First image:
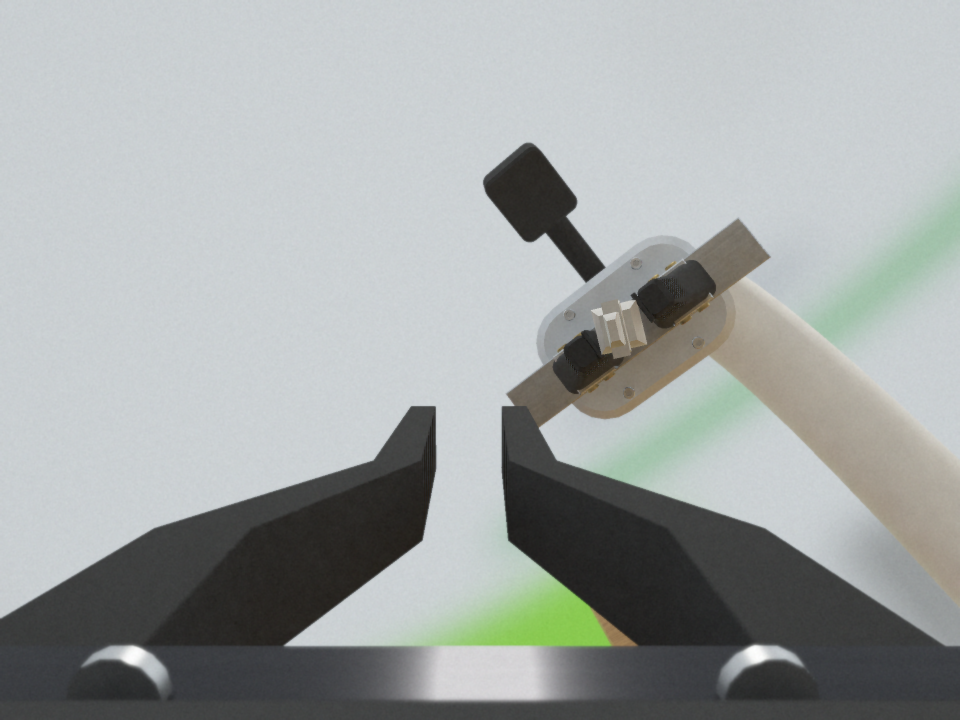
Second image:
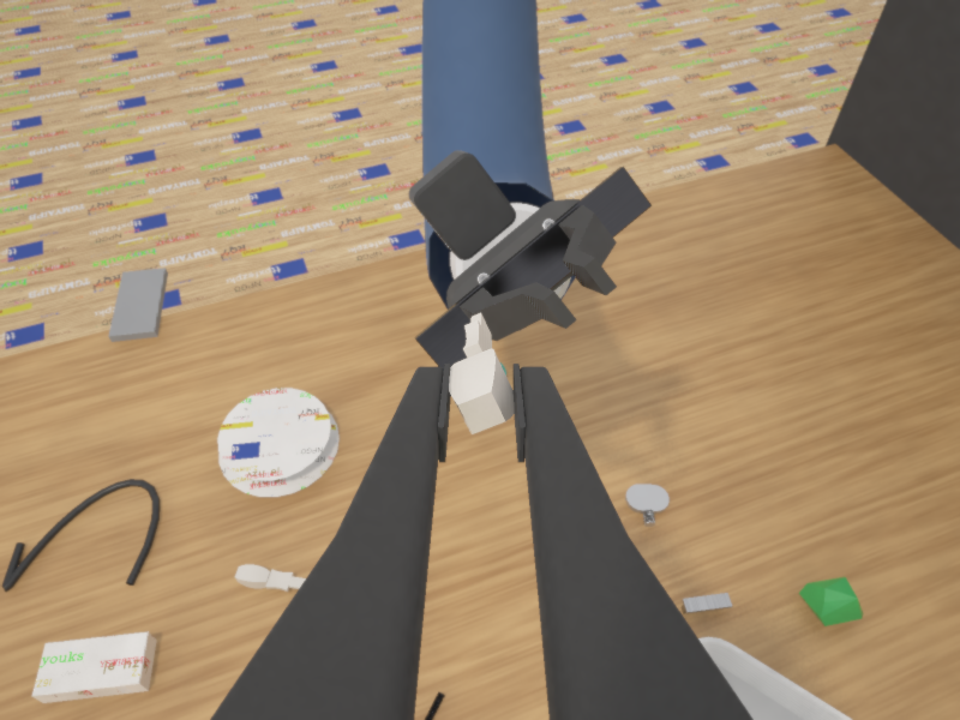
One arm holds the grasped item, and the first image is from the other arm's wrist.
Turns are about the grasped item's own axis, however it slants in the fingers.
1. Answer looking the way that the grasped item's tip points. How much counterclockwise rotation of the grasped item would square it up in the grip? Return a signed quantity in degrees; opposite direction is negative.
-24
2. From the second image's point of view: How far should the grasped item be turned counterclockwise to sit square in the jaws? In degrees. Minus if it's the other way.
-24
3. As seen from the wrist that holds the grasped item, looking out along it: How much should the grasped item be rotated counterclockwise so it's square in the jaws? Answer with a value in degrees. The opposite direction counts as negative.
-24
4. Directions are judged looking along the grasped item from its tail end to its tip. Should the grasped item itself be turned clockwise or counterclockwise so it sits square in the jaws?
clockwise
